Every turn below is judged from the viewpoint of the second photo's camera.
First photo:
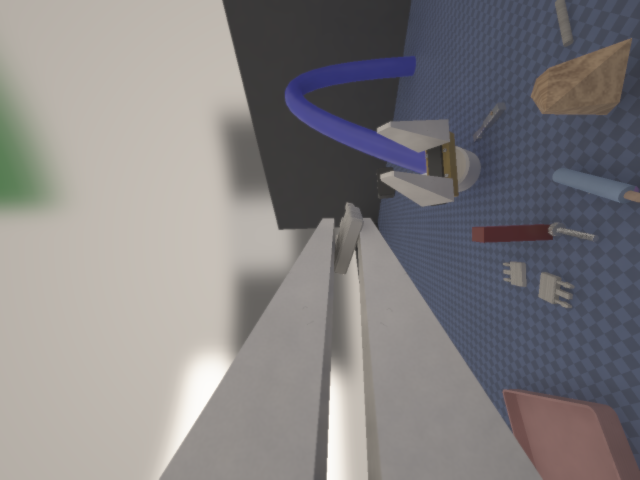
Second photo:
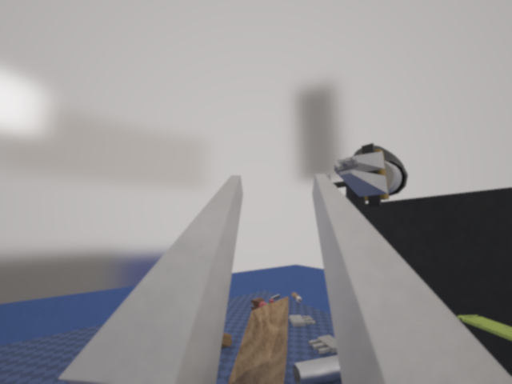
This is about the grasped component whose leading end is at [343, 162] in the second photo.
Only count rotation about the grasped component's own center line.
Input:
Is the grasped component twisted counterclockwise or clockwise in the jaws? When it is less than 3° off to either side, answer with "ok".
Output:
Counterclockwise

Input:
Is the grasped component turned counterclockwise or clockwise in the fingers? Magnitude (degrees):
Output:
Counterclockwise, 17°

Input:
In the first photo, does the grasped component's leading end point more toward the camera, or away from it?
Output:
Away
